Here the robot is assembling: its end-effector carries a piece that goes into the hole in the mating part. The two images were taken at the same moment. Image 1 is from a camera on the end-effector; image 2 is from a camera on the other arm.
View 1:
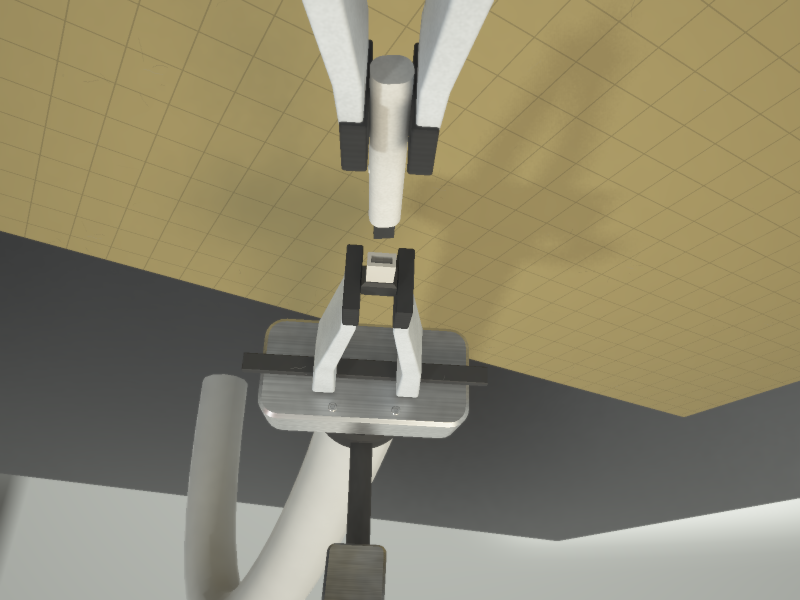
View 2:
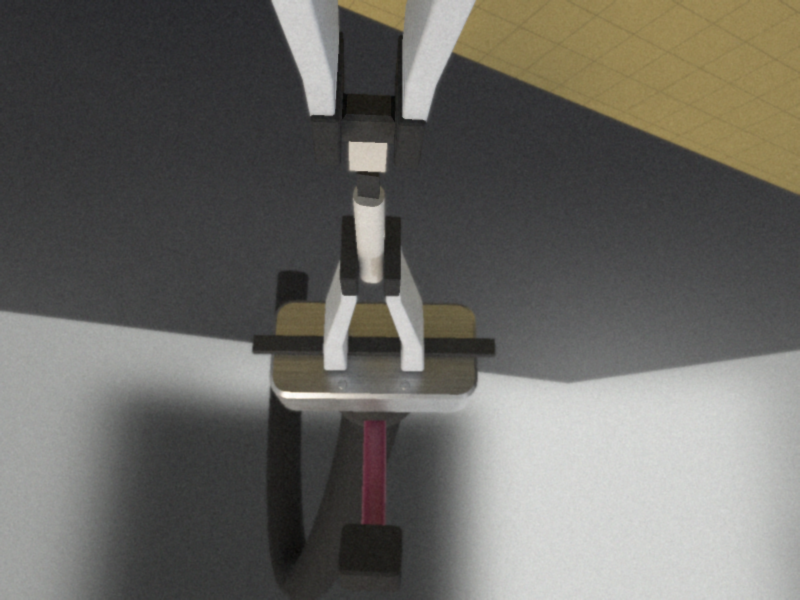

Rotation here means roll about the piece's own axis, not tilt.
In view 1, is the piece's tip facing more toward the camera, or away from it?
away
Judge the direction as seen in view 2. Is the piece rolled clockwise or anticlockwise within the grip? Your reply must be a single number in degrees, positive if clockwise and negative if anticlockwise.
7
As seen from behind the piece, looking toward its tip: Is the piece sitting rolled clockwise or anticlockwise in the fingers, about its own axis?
anticlockwise
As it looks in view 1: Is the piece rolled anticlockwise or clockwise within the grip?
anticlockwise
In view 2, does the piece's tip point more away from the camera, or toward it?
toward
